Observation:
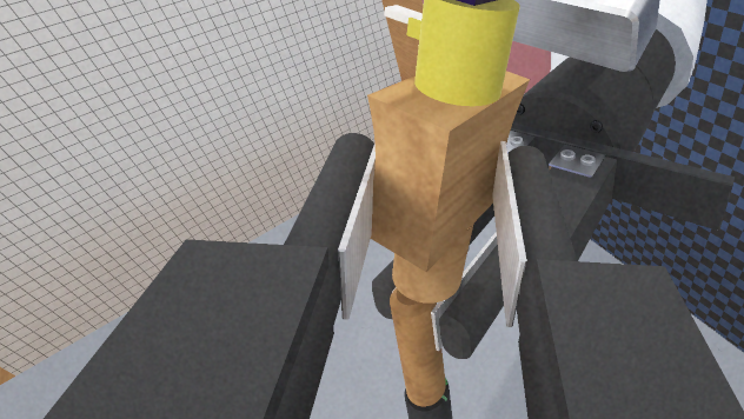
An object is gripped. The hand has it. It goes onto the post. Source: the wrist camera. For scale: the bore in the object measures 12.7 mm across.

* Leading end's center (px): (427, 275)
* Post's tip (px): (411, 292)
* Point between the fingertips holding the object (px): (440, 164)
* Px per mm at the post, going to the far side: 3.0
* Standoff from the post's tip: 6.3 mm
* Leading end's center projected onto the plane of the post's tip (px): (429, 292)
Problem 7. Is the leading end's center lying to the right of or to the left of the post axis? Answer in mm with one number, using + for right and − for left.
4.5
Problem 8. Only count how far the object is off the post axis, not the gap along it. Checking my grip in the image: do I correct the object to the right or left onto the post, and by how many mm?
Left, 4.5 mm
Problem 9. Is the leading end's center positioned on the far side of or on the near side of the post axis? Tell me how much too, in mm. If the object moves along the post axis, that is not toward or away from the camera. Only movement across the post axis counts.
1.2 mm to the near side
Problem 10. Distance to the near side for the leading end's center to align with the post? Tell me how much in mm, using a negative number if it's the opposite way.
-1.2
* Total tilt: 12 degrees
